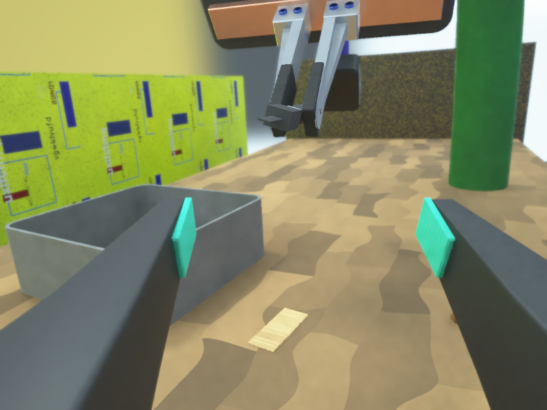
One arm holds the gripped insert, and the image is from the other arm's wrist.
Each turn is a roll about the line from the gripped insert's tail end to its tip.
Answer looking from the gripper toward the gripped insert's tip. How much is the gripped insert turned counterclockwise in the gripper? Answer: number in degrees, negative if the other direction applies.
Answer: 17

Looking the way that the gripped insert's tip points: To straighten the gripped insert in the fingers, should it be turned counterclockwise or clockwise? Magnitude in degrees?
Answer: Clockwise, 17 deg
